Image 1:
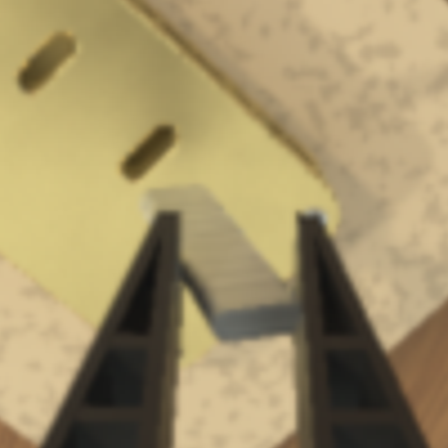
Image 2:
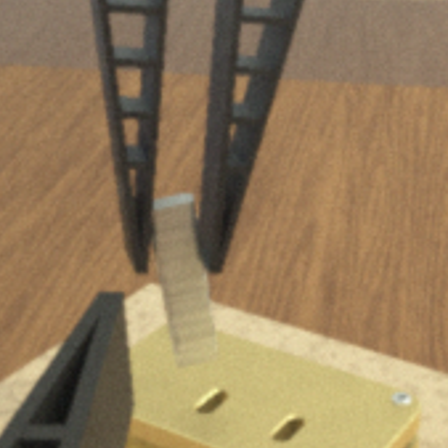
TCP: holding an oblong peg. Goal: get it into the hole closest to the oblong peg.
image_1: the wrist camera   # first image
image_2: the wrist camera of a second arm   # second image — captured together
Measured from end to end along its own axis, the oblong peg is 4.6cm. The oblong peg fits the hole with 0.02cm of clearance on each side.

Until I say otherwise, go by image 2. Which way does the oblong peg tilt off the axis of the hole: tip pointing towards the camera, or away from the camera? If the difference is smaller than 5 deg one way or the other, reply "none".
Away

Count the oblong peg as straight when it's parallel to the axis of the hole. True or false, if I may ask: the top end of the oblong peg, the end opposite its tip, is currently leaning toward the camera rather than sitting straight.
True

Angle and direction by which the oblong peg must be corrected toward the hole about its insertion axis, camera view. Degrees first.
44° counterclockwise

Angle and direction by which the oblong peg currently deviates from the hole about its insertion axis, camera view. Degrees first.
44° clockwise

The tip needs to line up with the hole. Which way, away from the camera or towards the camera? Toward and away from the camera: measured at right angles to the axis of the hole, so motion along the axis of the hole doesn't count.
Towards

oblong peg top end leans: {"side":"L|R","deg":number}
{"side":"L","deg":6}

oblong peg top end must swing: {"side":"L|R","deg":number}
{"side":"R","deg":6}
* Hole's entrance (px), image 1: (149, 153)
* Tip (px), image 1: (174, 199)
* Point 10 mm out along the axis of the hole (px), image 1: (152, 179)
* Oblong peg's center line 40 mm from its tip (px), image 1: (245, 301)
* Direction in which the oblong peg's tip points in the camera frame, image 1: [-0.25, -0.28, 0.93]
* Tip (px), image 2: (197, 358)
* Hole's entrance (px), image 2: (212, 401)
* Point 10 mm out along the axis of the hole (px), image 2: (212, 367)
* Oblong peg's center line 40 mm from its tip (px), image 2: (173, 224)
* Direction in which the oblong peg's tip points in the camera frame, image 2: [0.08, 0.81, 0.59]
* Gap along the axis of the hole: 11.1 mm
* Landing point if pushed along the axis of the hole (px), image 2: (198, 396)
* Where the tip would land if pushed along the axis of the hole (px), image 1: (169, 169)
